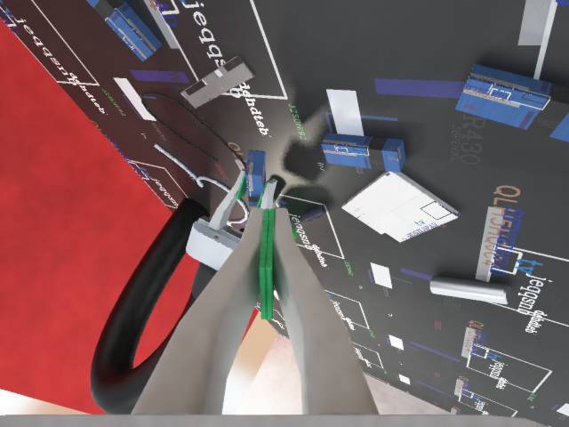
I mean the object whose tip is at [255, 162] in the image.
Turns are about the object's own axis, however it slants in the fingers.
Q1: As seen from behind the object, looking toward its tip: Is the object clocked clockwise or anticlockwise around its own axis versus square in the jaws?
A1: Clockwise
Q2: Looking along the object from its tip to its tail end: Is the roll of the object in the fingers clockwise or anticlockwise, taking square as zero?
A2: Anticlockwise
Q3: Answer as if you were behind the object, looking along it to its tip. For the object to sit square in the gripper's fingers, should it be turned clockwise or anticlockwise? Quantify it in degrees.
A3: Anticlockwise, 22°
